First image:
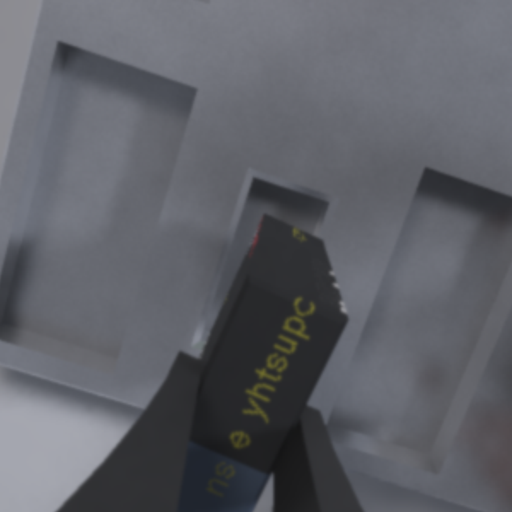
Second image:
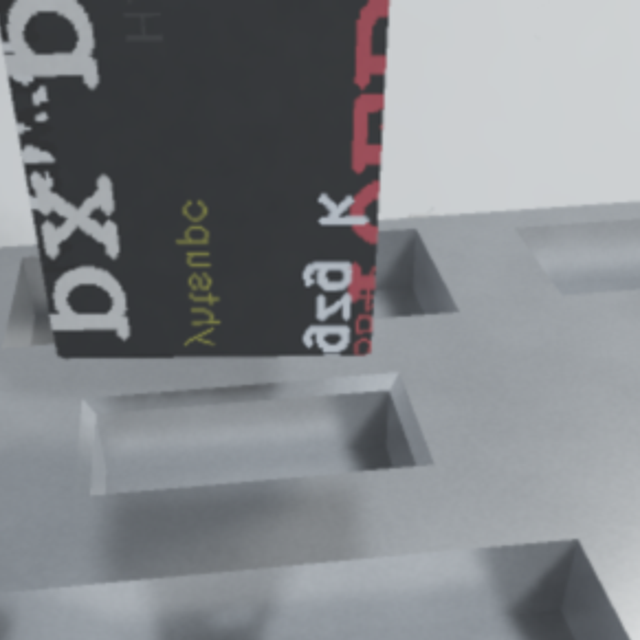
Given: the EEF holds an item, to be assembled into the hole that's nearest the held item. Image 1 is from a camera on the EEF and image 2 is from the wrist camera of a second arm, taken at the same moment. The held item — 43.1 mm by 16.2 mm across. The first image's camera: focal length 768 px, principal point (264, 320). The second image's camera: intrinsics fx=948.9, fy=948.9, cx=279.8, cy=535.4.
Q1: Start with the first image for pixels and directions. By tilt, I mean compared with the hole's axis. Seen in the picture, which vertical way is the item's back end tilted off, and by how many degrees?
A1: Up, 2°

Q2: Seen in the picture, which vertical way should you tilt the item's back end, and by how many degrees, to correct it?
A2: Down, 2°

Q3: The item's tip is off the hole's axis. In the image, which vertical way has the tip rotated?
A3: Down

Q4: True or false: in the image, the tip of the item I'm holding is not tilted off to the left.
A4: True

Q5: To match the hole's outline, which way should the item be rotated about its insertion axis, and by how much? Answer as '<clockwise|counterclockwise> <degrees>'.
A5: counterclockwise 6

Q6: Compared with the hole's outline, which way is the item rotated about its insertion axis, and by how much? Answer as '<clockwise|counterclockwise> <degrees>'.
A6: clockwise 6

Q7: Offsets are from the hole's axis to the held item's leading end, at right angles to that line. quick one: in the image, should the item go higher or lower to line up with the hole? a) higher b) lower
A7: a

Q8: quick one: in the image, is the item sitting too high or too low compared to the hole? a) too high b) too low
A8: b

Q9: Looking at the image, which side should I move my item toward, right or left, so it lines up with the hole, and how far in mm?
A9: Right, 1.4 mm
